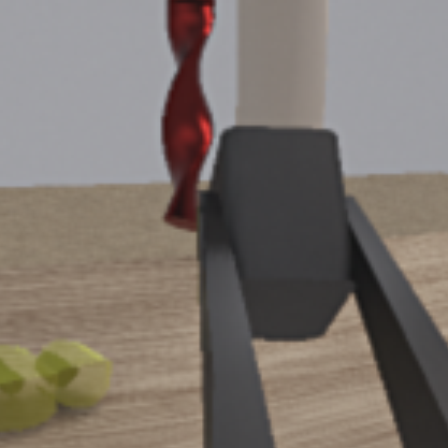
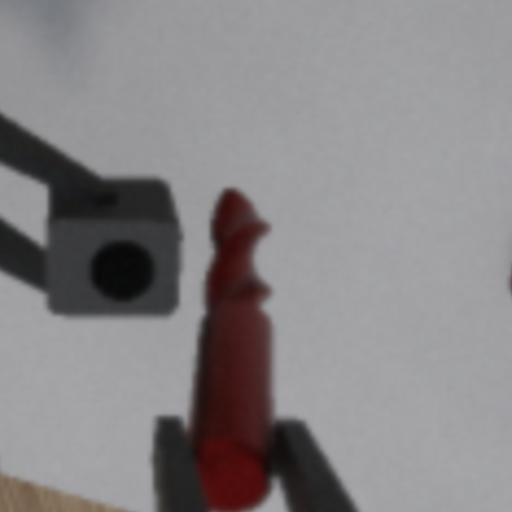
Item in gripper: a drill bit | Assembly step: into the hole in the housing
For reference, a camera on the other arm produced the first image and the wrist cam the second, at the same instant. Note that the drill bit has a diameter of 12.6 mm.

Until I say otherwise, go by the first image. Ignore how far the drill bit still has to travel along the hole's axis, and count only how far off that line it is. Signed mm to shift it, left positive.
-18.2 mm
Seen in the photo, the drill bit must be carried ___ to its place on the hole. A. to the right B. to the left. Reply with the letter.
A
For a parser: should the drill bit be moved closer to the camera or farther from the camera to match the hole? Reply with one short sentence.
It should be moved closer to the camera.
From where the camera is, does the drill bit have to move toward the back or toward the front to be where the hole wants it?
front
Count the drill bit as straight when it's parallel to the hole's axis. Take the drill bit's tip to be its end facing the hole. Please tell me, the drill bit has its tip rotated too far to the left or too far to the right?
Too far to the left.
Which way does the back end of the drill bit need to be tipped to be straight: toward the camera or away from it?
The back end needs to be tipped away from the camera.
